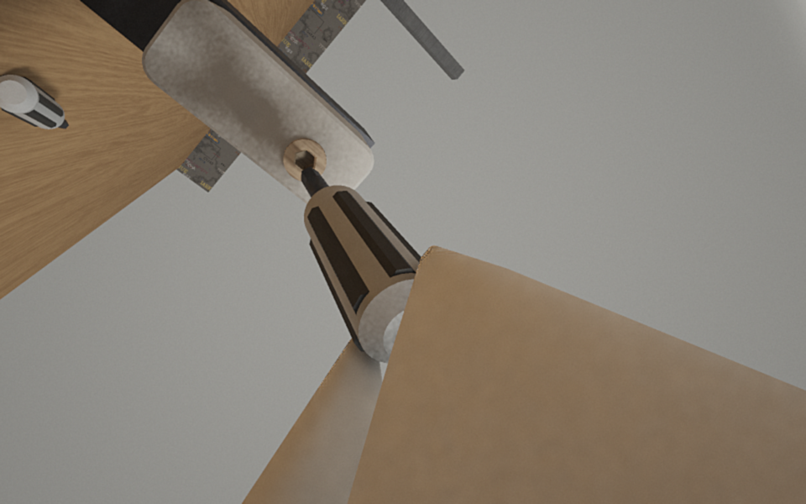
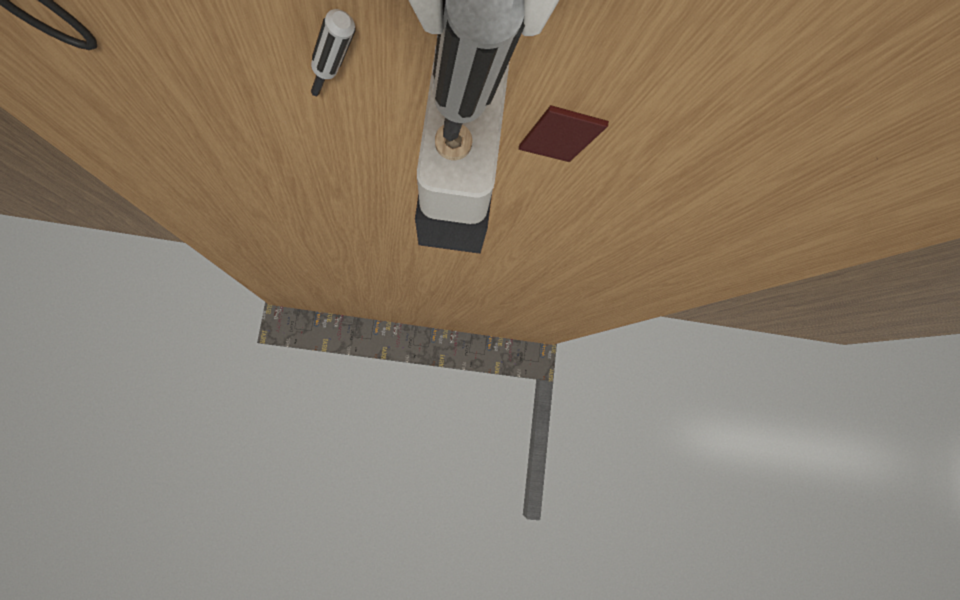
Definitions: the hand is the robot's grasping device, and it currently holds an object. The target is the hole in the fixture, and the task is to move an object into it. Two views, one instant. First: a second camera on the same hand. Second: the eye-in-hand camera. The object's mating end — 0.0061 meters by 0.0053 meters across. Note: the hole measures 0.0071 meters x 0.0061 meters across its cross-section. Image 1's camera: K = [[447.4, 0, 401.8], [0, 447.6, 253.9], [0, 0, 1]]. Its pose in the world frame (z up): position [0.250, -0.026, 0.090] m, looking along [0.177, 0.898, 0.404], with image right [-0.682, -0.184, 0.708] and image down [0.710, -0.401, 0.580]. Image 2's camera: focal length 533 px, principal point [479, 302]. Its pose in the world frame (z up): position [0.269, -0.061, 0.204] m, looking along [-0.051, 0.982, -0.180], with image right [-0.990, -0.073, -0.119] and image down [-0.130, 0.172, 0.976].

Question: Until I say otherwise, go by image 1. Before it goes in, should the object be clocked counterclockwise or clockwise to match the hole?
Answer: clockwise

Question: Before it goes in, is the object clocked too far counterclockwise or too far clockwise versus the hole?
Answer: counterclockwise

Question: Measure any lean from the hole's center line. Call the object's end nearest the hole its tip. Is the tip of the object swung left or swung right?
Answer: It's swung left.

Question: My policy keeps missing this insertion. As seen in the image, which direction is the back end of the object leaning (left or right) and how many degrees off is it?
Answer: Right, 10 degrees

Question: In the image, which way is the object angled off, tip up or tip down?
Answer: Tip up

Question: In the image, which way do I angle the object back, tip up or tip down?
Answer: Tip down

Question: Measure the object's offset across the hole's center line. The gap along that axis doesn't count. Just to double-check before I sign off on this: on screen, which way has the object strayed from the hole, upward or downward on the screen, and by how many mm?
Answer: Downward, 2.6 mm

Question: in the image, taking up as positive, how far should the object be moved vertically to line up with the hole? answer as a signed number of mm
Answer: +2.6 mm

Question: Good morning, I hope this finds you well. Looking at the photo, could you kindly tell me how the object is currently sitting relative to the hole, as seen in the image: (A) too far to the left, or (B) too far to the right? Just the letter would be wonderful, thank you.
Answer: B

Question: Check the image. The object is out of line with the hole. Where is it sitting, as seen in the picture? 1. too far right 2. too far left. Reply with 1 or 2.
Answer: 1
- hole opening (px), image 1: [305, 161]
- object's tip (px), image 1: [309, 175]
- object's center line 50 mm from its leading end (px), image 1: [351, 239]
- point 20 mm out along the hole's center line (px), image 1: [304, 175]
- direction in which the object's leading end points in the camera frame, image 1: [-0.36, -0.43, 0.83]
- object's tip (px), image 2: [450, 133]
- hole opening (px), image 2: [453, 139]
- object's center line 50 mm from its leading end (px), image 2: [466, 74]
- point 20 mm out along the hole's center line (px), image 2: [455, 111]
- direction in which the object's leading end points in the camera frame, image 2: [-0.14, -0.01, 0.99]
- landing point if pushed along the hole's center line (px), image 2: [449, 145]
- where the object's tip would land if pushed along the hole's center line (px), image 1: [309, 168]

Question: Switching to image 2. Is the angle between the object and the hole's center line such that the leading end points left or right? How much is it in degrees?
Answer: left, 4°
